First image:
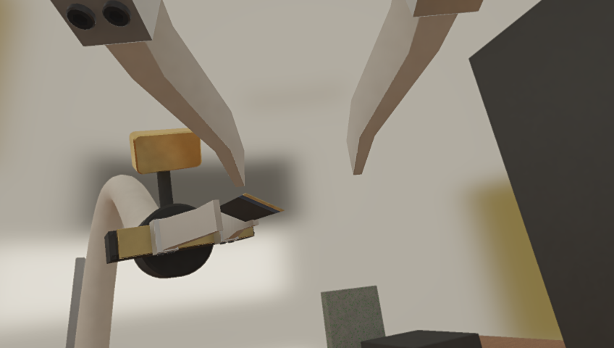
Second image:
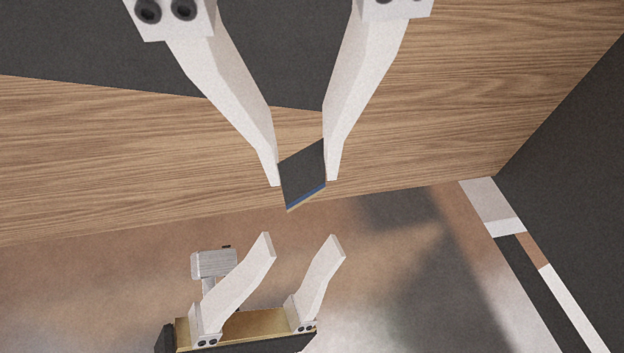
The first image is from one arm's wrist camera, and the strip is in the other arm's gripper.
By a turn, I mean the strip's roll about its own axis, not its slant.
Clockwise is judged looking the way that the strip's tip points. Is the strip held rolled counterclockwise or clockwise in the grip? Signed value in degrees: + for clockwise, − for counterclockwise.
-28
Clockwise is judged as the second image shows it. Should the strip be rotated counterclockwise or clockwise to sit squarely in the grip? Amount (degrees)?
Clockwise, 28°
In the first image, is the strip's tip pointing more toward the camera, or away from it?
Toward
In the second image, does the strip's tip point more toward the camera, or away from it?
Away
